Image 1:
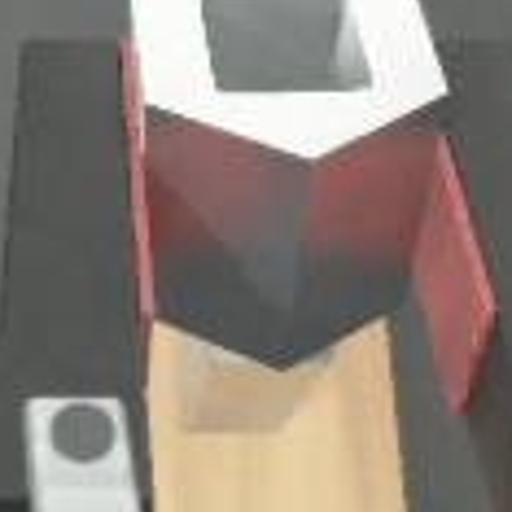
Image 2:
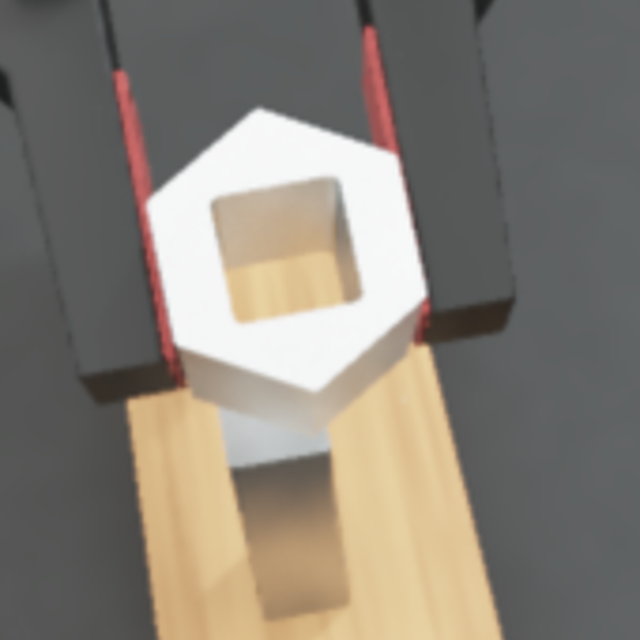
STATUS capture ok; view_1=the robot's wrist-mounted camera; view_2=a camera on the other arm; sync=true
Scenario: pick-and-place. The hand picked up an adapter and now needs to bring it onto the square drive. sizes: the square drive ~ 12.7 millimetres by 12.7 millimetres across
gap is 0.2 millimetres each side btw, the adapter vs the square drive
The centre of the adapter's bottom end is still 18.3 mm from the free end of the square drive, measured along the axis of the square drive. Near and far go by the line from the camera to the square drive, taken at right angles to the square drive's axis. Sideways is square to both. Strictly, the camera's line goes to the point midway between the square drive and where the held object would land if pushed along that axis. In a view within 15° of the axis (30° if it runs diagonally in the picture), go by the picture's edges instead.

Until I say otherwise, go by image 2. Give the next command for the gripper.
Swing the adapter's rear end 25 degrees away from the camera, pivoting on its leading end. Move the adapter 0.0037 m left. Then push it straight on.
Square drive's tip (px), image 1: [271, 303]
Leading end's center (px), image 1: [259, 253]
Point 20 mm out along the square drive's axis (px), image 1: [301, 247]
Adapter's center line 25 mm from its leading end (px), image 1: [281, 54]
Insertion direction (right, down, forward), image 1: [0.01, 0.44, 0.90]
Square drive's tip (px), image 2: [272, 417]
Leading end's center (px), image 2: [287, 316]
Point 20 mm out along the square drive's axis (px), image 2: [253, 313]
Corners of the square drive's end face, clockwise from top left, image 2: [213, 384], [315, 366], [332, 450], [227, 468]
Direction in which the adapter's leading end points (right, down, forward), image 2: [-0.05, 0.10, 0.99]
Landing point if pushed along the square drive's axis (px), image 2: [301, 411]
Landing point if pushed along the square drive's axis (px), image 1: [236, 303]

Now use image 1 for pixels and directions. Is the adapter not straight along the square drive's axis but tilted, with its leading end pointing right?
Yes

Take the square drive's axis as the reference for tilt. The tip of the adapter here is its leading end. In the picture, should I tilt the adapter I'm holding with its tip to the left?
Yes

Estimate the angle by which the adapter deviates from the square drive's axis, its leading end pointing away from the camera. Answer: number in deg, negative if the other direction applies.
-22

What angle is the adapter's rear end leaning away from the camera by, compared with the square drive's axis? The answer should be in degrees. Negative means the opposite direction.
22
